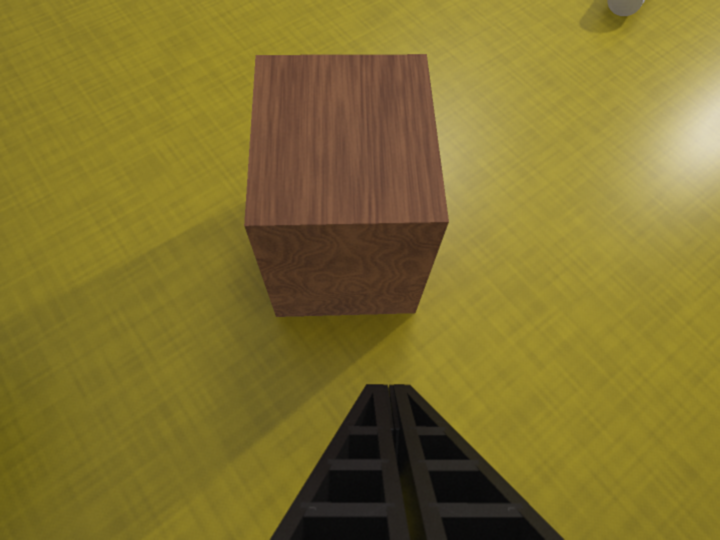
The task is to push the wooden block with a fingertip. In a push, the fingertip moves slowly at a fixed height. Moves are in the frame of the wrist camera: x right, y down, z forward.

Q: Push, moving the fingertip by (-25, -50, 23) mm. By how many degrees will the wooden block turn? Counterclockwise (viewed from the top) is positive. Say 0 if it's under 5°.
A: -18

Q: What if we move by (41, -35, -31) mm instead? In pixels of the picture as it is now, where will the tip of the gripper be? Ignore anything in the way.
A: (628, 260)

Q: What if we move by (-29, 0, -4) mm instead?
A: (259, 414)

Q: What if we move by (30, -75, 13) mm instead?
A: (499, 112)

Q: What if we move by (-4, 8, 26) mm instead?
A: (367, 412)

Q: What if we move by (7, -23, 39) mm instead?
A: (404, 302)
